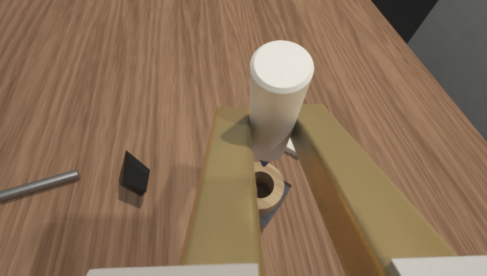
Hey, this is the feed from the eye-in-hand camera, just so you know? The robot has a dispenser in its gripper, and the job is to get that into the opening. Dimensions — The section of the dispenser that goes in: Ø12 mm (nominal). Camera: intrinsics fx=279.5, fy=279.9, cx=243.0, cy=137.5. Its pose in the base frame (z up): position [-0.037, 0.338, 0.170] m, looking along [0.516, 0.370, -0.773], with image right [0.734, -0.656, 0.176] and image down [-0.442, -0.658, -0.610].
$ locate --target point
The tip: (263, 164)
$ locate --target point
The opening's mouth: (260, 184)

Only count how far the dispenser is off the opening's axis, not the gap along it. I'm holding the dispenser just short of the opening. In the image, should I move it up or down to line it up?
down

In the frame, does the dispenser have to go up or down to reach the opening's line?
It has to go down in the frame.

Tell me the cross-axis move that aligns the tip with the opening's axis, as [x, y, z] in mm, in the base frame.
[-1.8, -1.6, -0.8]

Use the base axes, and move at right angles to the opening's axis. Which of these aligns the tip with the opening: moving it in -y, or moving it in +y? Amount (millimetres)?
-y, 1.6 mm

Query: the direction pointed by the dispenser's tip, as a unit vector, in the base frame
[0.33, 0.09, -0.94]

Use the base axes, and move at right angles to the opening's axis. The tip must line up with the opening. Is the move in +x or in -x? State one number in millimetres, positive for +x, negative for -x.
-1.8

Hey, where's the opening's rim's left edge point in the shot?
(246, 184)

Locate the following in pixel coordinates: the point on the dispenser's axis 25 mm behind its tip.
(266, 149)

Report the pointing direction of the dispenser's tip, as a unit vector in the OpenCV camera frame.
[0.02, 0.37, 0.93]

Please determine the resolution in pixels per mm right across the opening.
1.5

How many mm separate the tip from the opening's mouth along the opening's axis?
Can't tell exactly when looking along the axis: probably 31 to 51 mm. A side view would settle it.

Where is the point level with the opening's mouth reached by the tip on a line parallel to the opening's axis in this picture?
(260, 180)
